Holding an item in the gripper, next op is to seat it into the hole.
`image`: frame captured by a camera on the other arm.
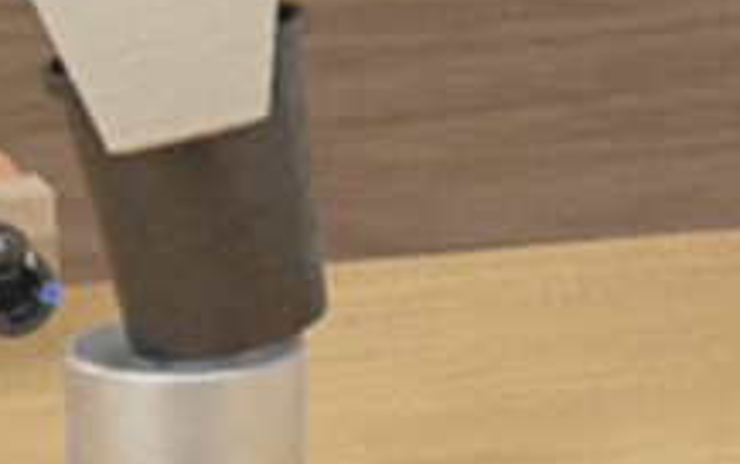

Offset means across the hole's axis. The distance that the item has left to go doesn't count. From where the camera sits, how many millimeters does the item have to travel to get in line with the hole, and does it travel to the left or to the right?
5.2 mm, to the left

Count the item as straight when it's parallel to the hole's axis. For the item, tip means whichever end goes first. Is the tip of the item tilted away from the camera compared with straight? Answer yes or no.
yes

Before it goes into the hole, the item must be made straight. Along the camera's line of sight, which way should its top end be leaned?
Away from the camera

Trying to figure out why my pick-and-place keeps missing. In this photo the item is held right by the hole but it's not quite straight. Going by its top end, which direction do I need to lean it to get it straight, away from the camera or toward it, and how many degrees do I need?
Away from the camera, 3°

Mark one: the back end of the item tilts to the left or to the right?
left
